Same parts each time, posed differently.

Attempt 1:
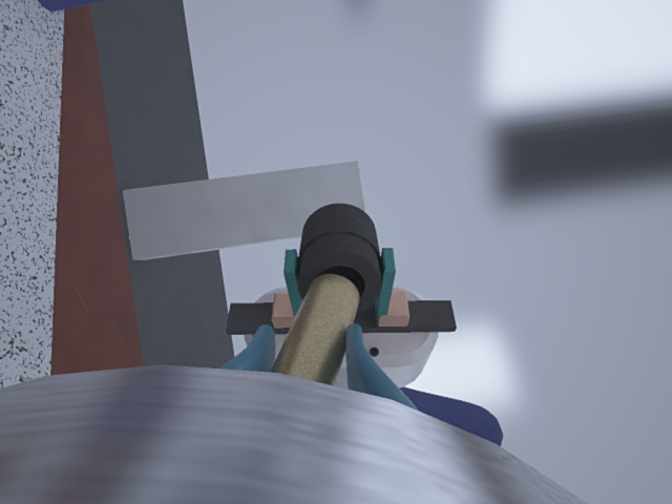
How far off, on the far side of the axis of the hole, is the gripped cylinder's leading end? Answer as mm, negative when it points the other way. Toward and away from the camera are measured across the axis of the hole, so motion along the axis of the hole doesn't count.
0.2
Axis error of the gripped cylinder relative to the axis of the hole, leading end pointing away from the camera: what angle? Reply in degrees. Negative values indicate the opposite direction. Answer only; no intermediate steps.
0
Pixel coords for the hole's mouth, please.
[339, 286]
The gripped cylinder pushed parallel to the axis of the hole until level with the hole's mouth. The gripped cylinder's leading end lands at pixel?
[334, 287]
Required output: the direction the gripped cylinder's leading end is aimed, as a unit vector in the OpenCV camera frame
[0.22, -0.53, 0.82]

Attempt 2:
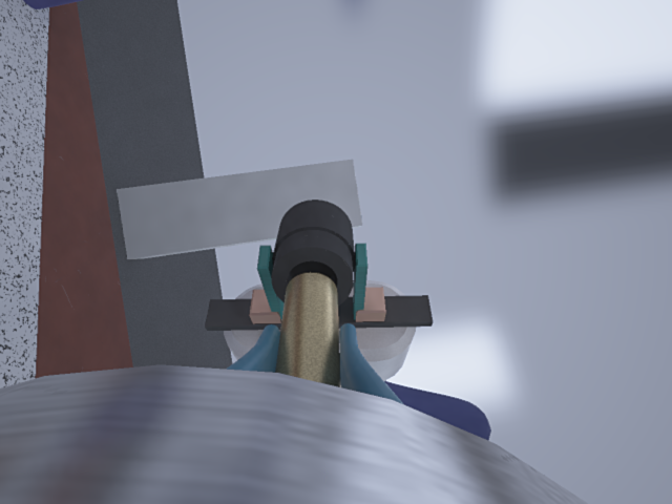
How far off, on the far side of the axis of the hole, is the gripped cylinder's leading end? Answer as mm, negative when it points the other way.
0.1
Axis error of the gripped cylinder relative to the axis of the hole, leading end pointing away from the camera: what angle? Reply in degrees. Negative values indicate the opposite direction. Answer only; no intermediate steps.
-1
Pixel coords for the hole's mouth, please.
[312, 281]
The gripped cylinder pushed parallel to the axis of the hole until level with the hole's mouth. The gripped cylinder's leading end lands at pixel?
[312, 281]
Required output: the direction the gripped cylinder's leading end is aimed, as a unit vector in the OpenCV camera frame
[-0.03, -0.56, 0.83]
